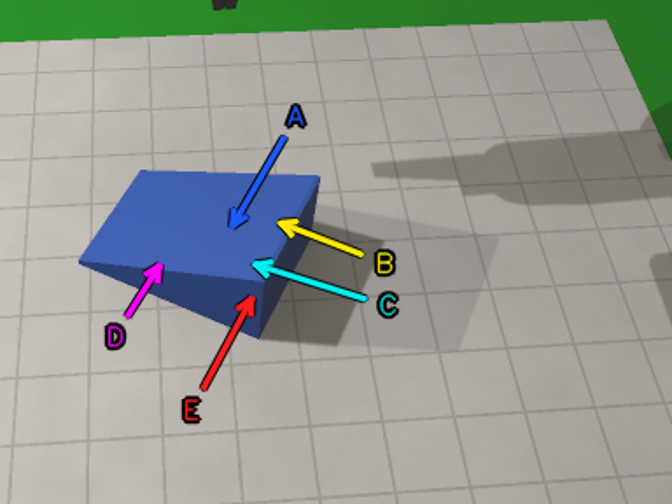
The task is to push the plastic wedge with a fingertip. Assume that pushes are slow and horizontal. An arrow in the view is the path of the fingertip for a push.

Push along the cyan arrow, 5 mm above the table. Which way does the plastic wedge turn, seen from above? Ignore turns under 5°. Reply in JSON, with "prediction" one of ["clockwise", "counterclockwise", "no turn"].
{"prediction": "no turn"}
